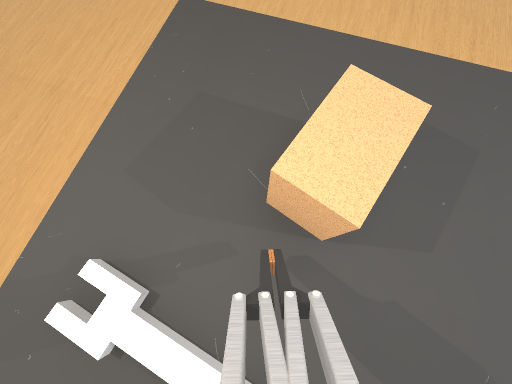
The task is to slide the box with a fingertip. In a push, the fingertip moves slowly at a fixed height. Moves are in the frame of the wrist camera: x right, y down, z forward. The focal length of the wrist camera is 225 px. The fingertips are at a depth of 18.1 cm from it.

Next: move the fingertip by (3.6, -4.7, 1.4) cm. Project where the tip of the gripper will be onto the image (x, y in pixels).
(310, 196)

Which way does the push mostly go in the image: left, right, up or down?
up

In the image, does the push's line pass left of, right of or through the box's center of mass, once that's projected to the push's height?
Through it

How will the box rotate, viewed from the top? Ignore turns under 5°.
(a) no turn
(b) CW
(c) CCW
a

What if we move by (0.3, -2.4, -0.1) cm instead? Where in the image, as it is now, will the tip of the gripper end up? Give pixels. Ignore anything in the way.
(274, 226)
